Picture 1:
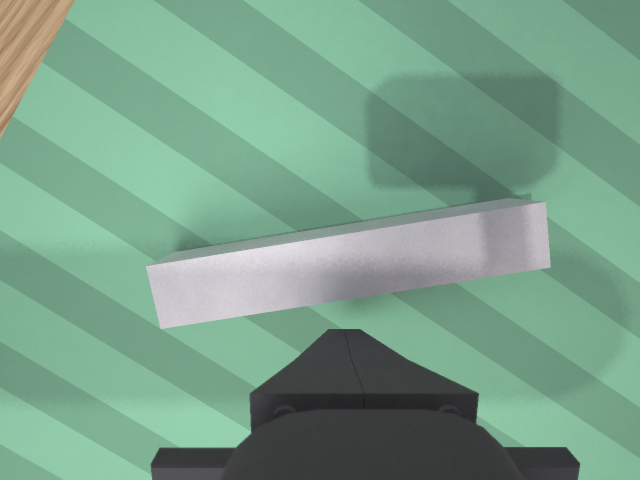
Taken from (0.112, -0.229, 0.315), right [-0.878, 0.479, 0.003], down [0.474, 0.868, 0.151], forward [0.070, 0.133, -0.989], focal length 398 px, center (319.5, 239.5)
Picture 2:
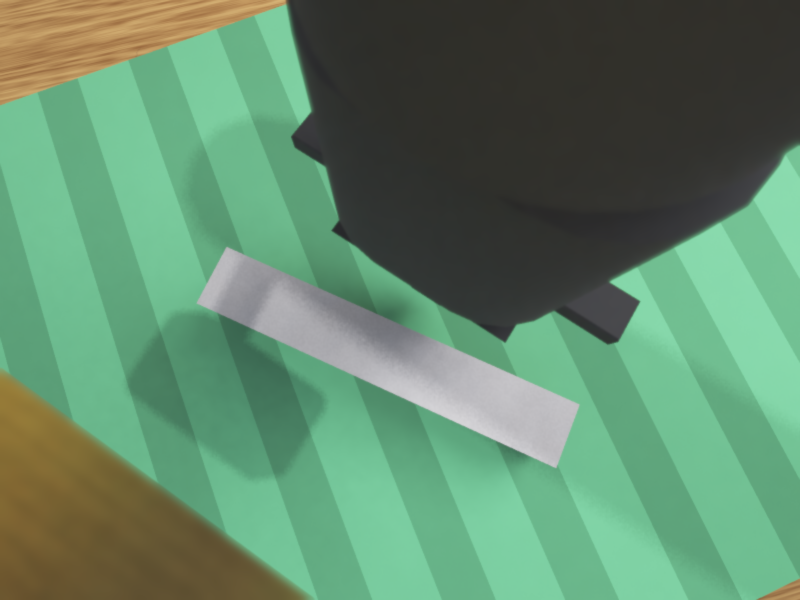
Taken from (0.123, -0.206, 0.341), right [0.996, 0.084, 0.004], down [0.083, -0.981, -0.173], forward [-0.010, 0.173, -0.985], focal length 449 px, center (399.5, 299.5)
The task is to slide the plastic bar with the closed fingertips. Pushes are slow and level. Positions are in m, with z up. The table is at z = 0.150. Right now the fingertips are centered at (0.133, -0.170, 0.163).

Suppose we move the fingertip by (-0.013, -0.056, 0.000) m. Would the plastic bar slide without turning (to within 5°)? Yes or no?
No
